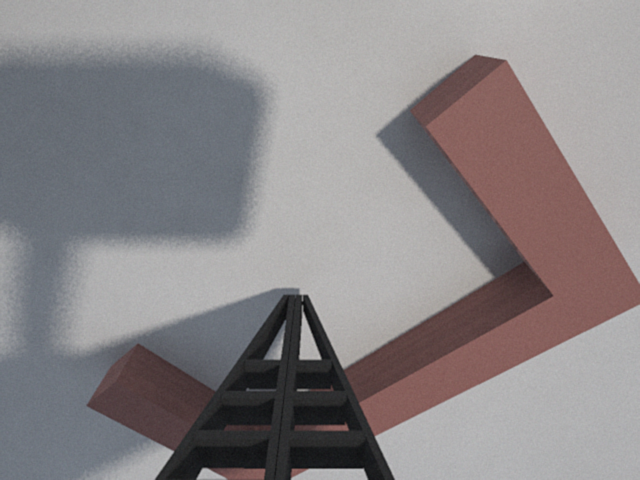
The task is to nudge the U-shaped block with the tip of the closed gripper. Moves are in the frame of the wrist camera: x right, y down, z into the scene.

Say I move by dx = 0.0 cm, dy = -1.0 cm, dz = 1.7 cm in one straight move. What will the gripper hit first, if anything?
The table

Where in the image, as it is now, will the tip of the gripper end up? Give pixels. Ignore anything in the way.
(300, 261)

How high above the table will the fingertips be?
-1.5 cm
